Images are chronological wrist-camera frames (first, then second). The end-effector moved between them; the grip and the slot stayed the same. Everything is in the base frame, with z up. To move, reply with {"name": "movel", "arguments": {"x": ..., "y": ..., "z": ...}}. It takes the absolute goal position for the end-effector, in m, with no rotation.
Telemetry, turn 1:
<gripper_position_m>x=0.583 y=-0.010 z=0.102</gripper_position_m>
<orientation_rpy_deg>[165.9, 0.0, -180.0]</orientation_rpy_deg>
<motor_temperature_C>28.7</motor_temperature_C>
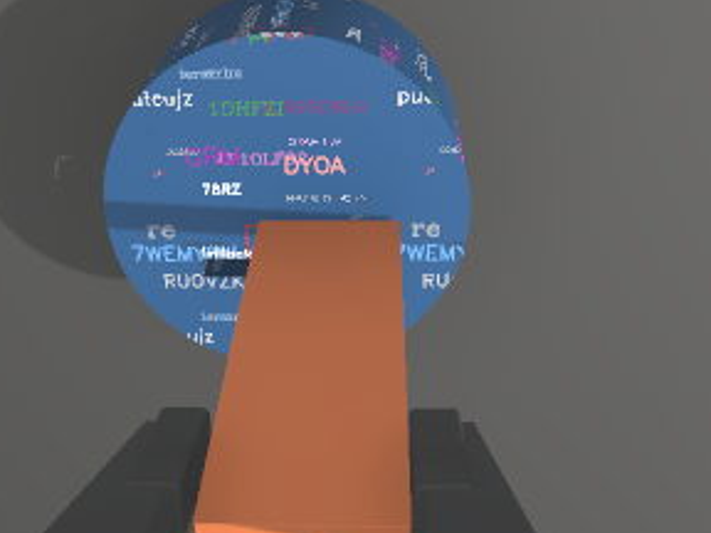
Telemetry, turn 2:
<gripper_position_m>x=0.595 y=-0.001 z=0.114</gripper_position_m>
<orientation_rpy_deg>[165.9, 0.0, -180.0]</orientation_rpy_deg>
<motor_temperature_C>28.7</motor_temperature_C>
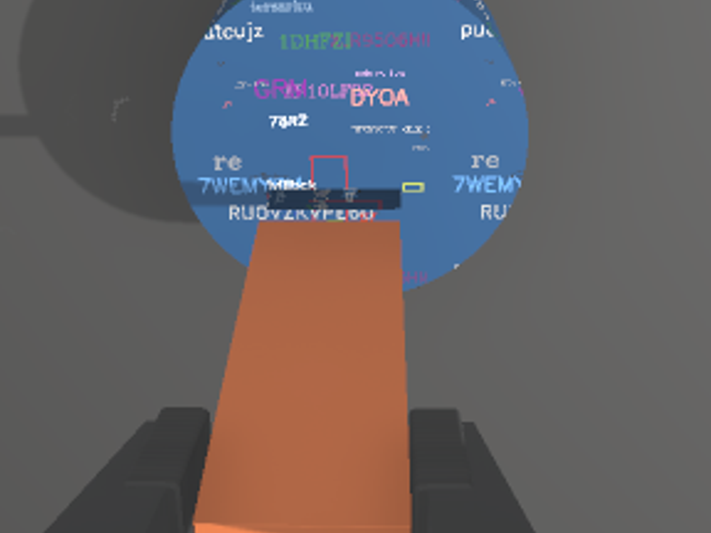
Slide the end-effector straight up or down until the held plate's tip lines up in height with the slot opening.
{"name": "movel", "arguments": {"x": 0.595, "y": -0.001, "z": 0.101}}
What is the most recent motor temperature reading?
28.7 C
